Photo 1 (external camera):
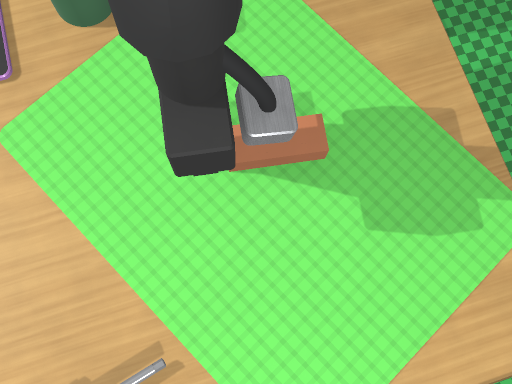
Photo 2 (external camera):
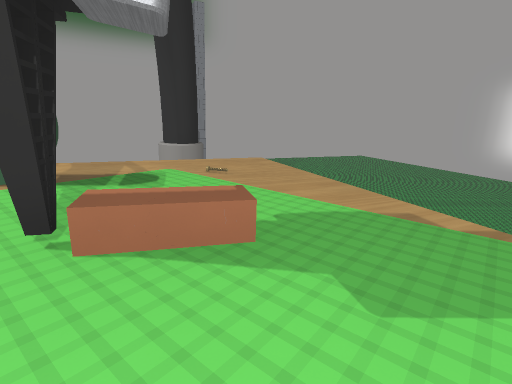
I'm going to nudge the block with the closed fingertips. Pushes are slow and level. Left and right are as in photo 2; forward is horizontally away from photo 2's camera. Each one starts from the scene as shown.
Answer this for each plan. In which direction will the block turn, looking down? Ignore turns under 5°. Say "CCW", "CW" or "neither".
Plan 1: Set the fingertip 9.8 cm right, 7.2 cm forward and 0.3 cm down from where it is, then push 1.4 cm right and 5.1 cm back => CW
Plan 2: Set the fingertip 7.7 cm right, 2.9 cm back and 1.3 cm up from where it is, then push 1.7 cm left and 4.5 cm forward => CW
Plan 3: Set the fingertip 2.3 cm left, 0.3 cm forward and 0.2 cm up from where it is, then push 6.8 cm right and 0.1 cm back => CCW
